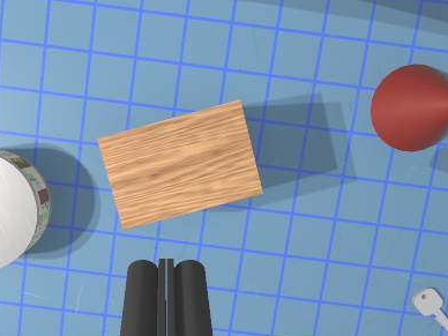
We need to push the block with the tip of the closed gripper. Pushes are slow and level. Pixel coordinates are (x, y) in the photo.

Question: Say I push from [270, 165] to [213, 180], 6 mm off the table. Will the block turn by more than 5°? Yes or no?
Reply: Yes
